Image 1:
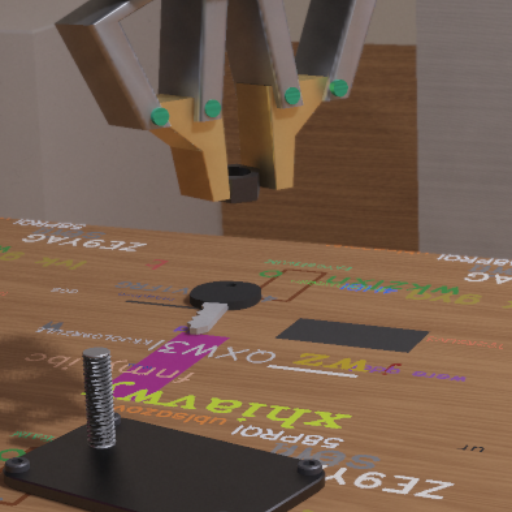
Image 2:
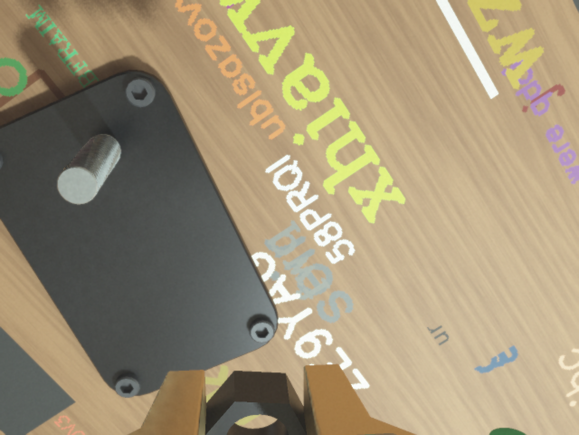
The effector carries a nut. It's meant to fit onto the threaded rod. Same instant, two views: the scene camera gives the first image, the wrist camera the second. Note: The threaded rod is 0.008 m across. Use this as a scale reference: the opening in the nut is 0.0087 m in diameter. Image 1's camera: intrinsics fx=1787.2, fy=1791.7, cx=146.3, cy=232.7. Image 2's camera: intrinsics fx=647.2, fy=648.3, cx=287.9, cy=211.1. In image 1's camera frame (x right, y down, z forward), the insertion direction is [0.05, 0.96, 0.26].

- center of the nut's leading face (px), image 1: [234, 196]
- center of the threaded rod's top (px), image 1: [96, 351]
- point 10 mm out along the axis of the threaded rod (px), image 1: [93, 316]
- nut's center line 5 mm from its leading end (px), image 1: [234, 178]
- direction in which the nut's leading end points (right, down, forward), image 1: [0.00, 0.95, 0.32]
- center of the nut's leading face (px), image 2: [255, 405]
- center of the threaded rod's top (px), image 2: [76, 185]
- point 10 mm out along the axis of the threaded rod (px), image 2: [63, 203]
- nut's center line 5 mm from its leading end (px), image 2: [256, 430]
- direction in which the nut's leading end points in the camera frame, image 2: [-0.09, -0.41, 0.91]
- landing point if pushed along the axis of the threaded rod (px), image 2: [250, 278]
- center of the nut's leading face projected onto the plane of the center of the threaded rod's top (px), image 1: [240, 347]

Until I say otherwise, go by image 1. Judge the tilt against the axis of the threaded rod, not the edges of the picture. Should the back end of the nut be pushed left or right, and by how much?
Left, 3°

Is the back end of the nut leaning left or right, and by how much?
Right, 3°

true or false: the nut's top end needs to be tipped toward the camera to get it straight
false

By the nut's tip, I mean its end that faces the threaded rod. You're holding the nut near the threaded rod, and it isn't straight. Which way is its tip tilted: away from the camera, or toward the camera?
away

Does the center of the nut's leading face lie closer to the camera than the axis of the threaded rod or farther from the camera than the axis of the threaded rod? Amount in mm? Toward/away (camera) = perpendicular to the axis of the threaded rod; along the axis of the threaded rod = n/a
closer, 2.7 mm

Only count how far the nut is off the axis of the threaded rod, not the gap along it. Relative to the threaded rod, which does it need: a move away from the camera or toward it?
away

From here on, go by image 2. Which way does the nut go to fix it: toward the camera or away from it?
Toward the camera, 9.9 mm.

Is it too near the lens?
No
